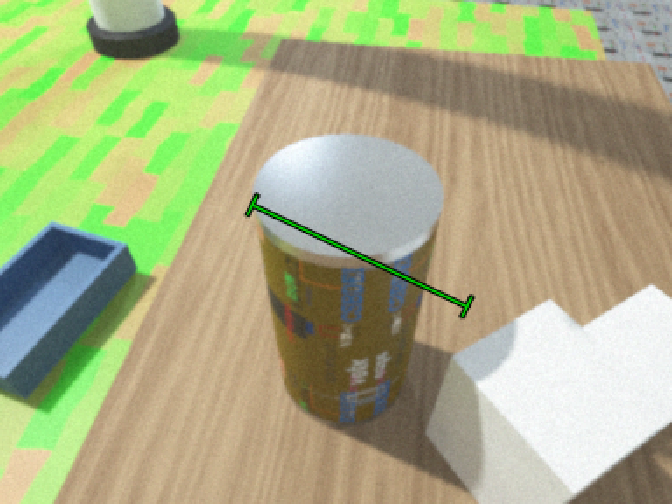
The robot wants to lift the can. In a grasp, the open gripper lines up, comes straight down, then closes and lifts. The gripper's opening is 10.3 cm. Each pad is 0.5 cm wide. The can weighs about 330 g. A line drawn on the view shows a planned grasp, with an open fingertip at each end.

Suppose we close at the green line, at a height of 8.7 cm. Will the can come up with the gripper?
Yes.
